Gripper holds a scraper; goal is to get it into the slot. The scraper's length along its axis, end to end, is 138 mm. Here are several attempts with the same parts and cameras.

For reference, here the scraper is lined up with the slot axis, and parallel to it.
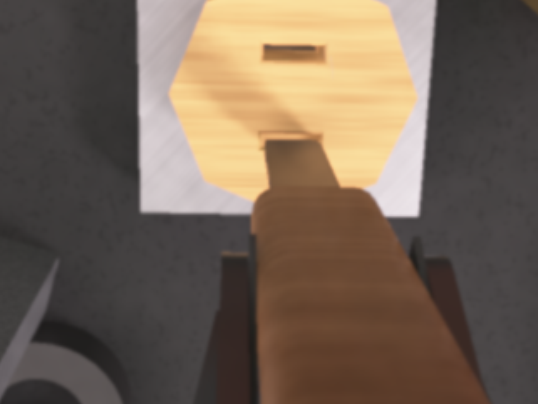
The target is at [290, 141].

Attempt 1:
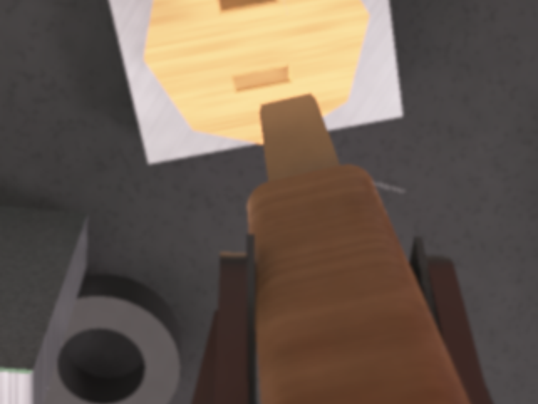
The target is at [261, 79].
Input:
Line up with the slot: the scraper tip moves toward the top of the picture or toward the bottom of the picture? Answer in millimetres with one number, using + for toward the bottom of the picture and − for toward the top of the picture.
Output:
1
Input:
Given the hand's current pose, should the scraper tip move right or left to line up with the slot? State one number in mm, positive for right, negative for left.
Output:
-4
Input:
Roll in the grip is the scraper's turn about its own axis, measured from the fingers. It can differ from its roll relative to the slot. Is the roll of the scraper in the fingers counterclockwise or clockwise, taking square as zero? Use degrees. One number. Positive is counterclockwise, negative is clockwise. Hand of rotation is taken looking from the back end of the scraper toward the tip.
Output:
14
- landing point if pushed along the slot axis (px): [280, 75]

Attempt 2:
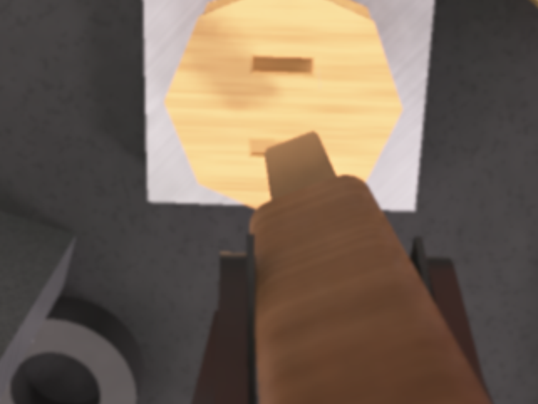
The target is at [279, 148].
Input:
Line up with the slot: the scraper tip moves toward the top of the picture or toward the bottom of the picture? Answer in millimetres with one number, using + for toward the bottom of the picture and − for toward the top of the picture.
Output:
4
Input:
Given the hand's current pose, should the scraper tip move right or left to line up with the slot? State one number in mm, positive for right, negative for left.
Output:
-2
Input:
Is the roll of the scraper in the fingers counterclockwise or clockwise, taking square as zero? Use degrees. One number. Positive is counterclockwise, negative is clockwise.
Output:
22
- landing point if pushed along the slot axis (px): [291, 131]

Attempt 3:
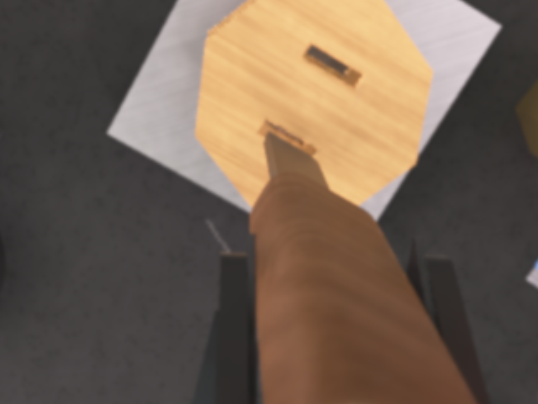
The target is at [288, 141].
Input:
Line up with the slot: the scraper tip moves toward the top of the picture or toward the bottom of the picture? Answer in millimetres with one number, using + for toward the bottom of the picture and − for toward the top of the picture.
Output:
0
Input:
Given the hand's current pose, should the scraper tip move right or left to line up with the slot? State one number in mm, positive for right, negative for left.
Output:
0
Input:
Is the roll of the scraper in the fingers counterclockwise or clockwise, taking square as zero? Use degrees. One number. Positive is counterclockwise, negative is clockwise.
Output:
-29
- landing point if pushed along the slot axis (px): [287, 142]

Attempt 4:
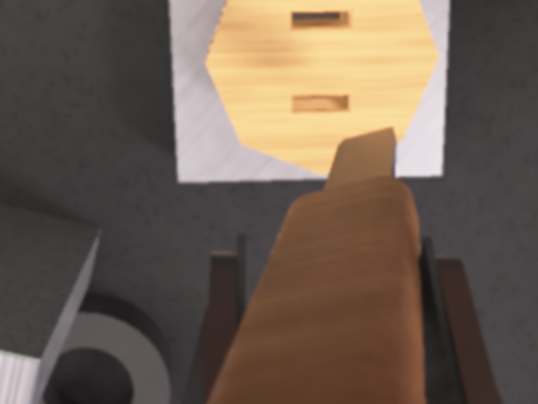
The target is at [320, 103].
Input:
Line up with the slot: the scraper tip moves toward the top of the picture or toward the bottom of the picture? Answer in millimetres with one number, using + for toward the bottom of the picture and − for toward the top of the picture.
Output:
-4
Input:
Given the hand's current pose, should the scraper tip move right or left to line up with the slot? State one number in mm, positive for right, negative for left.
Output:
-8
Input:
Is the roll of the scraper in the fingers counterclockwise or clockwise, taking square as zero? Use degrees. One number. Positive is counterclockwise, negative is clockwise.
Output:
18
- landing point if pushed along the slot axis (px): [358, 120]

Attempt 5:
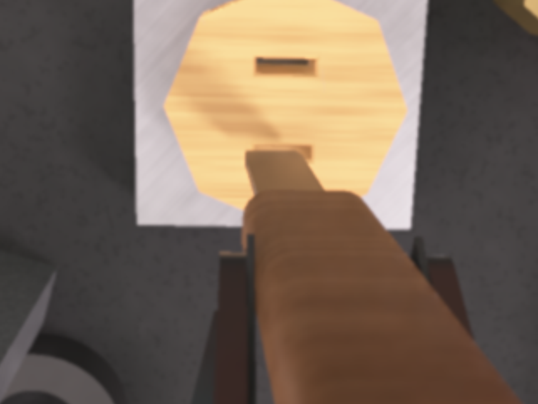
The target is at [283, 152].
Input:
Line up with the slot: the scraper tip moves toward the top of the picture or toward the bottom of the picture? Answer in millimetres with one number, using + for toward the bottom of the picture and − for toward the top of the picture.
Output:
1
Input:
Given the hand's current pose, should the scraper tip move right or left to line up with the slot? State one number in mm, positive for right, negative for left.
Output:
3
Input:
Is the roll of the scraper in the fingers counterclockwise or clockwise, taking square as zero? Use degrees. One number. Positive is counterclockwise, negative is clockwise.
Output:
0
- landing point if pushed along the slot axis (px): [269, 149]

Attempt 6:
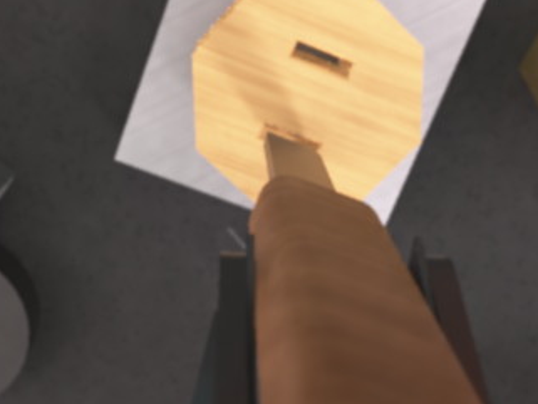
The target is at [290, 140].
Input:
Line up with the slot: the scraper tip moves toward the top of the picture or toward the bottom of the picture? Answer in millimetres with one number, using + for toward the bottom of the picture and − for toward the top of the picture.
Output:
0
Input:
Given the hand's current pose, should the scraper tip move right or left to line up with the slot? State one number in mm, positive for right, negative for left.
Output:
0
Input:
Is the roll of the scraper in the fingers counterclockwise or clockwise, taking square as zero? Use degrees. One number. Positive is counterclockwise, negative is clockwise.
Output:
-20
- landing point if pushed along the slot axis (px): [289, 139]

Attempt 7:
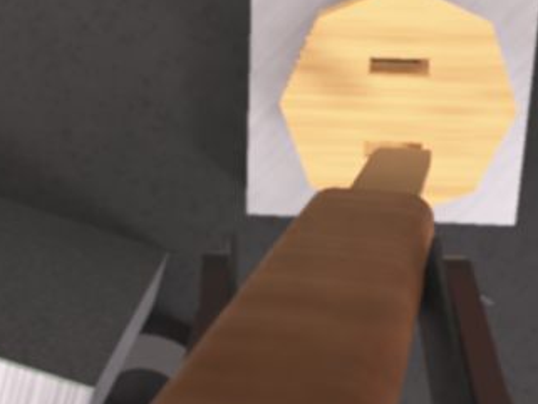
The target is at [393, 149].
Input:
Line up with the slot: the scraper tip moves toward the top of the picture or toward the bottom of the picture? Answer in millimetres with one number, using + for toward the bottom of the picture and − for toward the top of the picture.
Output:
2
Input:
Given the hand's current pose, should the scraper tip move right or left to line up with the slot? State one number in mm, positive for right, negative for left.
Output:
-2
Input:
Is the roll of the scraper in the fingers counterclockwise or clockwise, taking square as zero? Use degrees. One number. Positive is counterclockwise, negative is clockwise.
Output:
0
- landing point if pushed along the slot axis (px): [401, 139]
